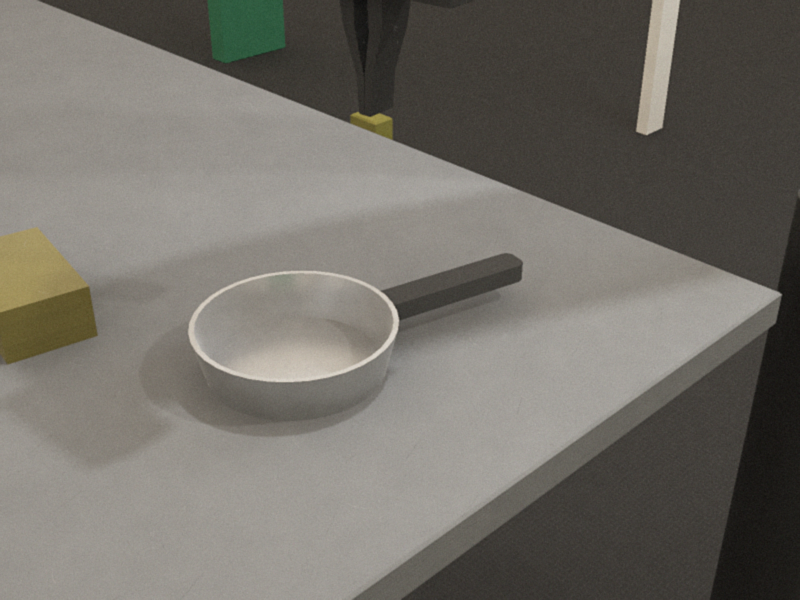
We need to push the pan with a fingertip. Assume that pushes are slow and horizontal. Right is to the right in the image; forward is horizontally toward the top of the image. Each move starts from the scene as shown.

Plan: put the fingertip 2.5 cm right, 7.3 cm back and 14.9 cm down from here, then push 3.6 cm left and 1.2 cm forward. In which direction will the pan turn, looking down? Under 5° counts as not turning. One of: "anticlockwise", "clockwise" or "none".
none

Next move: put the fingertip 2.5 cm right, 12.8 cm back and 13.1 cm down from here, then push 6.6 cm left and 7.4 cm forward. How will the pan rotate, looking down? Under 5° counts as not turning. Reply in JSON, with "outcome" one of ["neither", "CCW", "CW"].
{"outcome": "neither"}

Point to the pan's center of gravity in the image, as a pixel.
(309, 347)

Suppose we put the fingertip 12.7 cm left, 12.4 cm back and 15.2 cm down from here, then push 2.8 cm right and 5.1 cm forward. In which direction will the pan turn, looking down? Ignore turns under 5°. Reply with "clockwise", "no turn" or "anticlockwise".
clockwise

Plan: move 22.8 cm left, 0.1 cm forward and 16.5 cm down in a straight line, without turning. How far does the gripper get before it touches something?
About 24.5 cm

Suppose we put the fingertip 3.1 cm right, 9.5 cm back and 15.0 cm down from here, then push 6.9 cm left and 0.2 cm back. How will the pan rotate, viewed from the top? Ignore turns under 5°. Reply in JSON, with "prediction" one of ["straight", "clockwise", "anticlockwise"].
{"prediction": "clockwise"}

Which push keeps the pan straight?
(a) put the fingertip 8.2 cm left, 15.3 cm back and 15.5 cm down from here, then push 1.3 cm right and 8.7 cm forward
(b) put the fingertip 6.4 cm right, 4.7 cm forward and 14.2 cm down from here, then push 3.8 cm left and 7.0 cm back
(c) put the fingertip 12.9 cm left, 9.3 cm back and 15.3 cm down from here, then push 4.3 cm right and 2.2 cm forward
(c)

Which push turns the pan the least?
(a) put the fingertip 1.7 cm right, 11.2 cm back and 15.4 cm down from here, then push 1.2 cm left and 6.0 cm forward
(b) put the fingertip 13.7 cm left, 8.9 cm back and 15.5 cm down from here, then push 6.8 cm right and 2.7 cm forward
(b)

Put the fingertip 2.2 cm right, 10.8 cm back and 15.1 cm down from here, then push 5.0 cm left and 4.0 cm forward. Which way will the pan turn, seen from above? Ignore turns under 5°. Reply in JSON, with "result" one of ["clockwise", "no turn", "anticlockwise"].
{"result": "no turn"}

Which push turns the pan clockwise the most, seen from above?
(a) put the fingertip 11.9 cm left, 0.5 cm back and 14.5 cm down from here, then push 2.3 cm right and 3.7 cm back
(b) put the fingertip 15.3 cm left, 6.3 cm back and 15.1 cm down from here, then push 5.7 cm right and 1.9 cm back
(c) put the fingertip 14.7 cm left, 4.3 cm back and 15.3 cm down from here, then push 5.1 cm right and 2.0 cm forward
(c)
